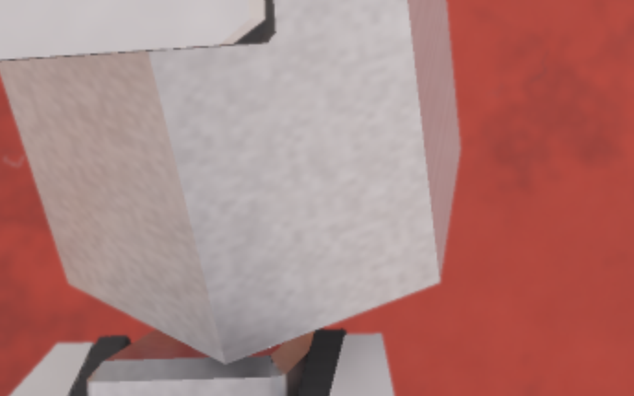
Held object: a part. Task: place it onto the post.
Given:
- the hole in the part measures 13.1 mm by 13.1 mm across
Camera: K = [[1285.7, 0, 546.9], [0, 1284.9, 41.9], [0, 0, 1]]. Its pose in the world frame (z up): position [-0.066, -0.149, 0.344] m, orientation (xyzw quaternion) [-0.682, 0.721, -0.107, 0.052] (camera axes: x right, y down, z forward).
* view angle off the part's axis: 51°
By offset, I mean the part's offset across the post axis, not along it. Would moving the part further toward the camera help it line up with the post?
Yes
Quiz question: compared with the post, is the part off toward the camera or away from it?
Away from it
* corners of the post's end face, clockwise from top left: (102, 361), (164, 322), (313, 317), (270, 356)
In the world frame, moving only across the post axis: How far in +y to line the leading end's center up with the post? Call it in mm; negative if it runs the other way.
4.0
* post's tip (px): (214, 338)
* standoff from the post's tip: 7.5 mm
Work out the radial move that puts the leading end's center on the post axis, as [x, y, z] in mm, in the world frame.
[-0.8, 4.0, 3.4]
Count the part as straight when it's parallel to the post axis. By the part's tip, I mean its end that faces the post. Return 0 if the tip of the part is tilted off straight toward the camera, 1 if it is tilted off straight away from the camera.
1
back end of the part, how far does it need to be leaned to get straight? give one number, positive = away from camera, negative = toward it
+32°
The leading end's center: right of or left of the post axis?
right
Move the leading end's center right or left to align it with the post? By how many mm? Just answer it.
left, 4.5 mm
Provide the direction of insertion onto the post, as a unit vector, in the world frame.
[-0.97, 0.00, -0.23]
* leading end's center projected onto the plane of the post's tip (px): (281, 323)
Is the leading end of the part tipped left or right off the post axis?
right
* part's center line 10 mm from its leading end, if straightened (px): (270, 71)
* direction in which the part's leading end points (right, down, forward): [0.04, 0.84, 0.54]
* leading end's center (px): (276, 215)
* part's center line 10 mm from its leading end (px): (253, 97)
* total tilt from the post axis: 32°
